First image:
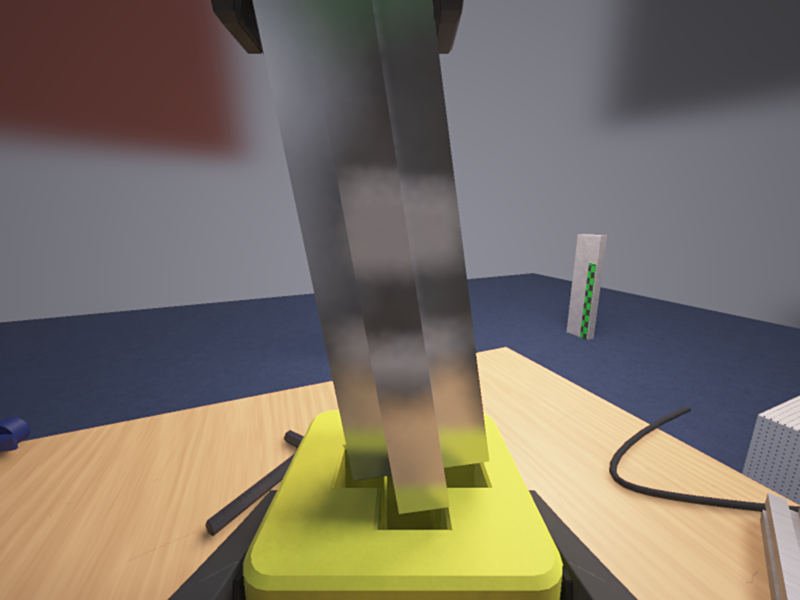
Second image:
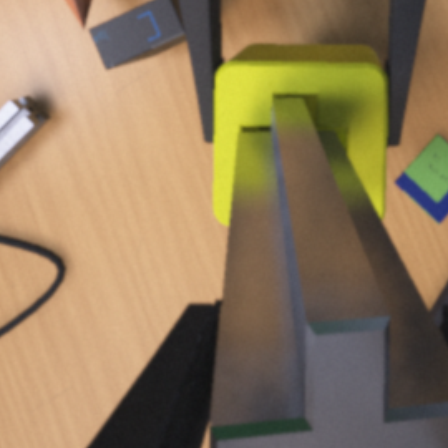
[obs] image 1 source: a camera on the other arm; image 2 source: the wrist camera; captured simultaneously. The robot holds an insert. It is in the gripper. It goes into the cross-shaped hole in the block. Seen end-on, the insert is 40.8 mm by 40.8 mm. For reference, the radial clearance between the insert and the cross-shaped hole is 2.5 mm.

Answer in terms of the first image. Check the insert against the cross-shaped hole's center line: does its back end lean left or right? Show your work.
Tip at (420, 459)
50 mm back along its center line: (395, 306)
If it were straight, that would be at (422, 304)
The difference has a component of 26.9 px left
At about 3.46 px/mm, that's 26.9 / 3.46 = 7.8 mm
Its back end leans asin(7.8 / 50) = 9° that way, so its tip points right
Final answer: left
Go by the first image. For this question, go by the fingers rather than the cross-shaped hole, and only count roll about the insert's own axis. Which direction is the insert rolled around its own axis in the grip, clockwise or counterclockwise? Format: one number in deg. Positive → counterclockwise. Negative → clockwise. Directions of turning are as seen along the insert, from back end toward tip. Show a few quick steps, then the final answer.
Across its tip, its midline runs from (360, 467) to (481, 450)
Square in the fingers, that would run from (360, 467) to (481, 451)
So it's rolled about 0°
Final answer: 0
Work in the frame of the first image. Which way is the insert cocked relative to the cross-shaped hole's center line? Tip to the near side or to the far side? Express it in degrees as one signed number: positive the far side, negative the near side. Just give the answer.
1
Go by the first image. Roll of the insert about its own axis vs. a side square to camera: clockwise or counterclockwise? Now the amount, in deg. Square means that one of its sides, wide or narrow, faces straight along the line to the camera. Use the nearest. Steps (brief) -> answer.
Across its tip, its midline runs from (360, 467) to (481, 450)
Square to the camera, that would run from (360, 470) to (480, 448)
So it's rolled about 3° clockwise
Final answer: 3° clockwise
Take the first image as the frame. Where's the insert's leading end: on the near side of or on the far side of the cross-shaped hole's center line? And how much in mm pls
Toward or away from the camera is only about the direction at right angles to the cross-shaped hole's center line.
1.8 mm to the near side
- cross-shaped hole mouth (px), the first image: (410, 464)
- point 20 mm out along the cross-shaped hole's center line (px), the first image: (410, 407)
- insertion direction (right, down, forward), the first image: [0.00, 0.99, 0.17]
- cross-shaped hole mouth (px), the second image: (294, 148)
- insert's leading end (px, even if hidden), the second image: (286, 146)
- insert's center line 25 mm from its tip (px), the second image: (290, 166)
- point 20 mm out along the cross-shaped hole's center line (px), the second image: (290, 165)
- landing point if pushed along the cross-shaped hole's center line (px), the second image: (287, 143)
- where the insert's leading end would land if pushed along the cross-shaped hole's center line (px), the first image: (420, 468)
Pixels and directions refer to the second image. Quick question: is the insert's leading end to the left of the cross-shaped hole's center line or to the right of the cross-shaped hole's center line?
left
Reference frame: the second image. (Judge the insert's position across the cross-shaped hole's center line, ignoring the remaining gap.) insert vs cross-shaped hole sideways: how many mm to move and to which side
3.5 mm, right
